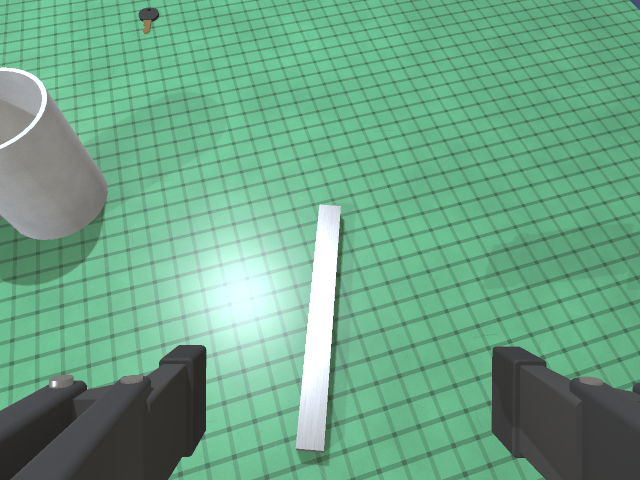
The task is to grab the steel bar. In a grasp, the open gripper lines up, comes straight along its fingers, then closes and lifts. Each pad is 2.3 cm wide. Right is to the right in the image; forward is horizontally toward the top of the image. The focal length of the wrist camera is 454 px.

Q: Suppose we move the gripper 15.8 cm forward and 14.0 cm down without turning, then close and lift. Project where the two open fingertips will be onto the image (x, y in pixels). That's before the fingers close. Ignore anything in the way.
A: (272, 207) and (387, 208)

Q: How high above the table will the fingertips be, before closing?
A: 2.0 cm

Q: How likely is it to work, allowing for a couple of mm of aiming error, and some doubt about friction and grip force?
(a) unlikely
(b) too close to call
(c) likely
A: b

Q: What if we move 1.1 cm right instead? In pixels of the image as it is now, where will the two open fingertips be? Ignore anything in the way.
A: (243, 389) and (527, 390)

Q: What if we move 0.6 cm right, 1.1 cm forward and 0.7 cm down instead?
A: (234, 359) and (496, 360)

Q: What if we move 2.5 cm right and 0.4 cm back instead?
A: (290, 404) and (579, 405)
